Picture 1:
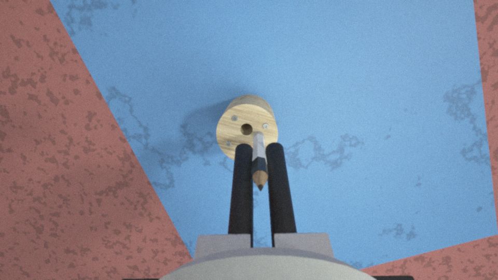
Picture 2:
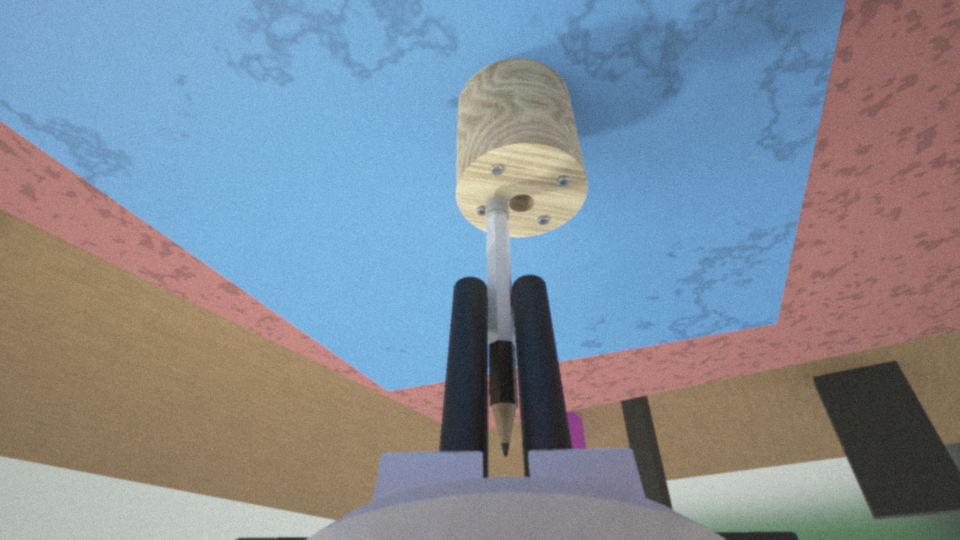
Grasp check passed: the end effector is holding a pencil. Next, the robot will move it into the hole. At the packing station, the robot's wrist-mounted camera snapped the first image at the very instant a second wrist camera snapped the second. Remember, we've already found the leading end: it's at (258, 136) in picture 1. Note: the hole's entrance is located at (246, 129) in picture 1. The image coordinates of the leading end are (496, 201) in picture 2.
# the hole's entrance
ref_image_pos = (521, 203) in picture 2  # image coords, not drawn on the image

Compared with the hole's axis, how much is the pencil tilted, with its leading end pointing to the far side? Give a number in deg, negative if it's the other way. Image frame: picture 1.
+2.3

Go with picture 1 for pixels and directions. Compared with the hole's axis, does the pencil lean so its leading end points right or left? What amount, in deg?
Left, 0.3°

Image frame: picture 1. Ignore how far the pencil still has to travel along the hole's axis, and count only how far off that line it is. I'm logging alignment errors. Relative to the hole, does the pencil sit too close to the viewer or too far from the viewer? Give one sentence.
It sits too far from the viewer.

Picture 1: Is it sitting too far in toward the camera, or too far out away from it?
Too far out away from it
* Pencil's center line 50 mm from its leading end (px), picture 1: (259, 159)
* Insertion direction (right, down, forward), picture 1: [0.04, -0.31, 0.95]
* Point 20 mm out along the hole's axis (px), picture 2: (525, 245)
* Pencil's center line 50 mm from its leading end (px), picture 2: (501, 326)
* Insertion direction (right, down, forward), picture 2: [-0.01, -0.81, 0.59]
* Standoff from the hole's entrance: 2.9 mm
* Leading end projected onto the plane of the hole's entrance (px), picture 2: (496, 195)
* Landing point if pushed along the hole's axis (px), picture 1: (258, 134)
